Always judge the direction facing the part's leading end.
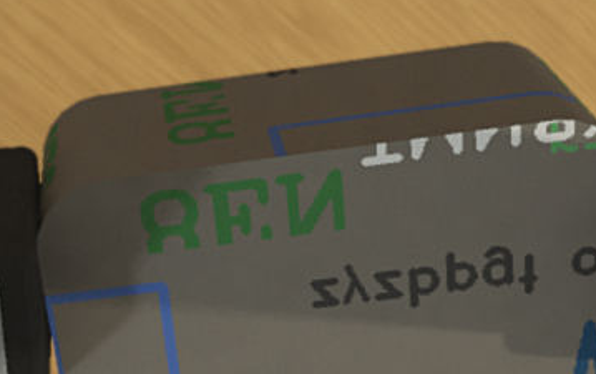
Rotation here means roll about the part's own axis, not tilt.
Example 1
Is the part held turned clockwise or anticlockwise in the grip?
Clockwise
